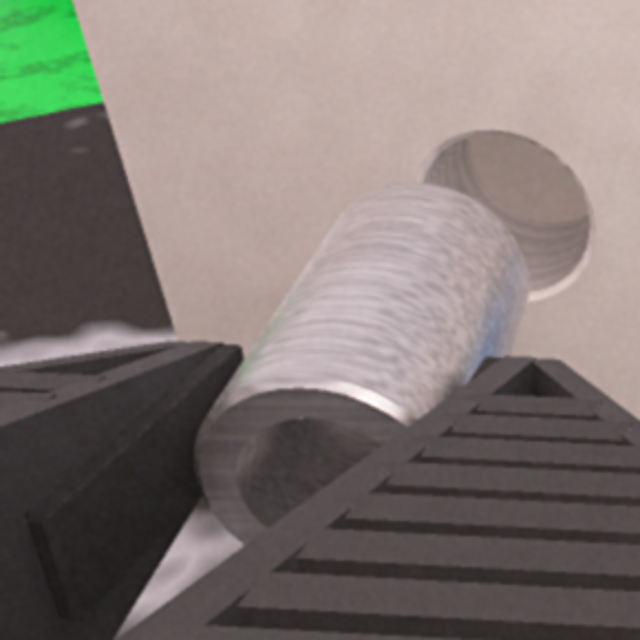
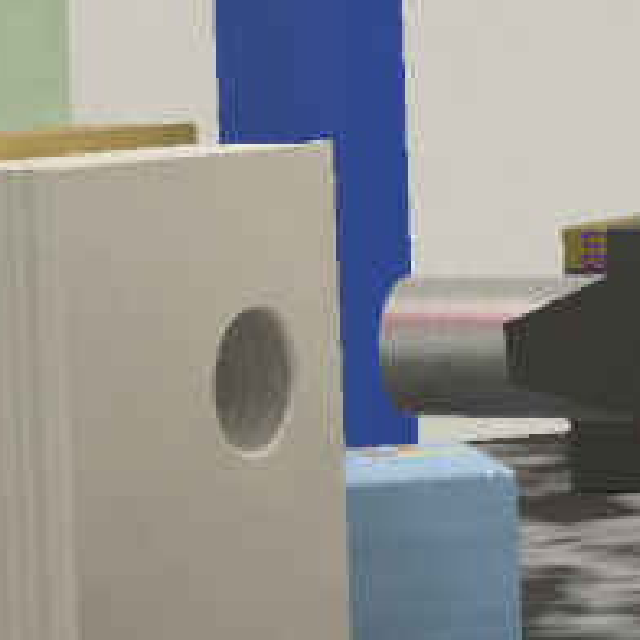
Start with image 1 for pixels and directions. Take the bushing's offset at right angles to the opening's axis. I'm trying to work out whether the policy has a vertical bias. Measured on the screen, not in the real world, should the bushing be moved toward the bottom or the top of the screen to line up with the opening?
Bottom

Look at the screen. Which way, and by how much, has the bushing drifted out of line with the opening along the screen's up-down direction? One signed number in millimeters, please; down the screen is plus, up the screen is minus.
-4.4 mm

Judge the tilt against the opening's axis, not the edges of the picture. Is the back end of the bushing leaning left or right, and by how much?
Right, 4°
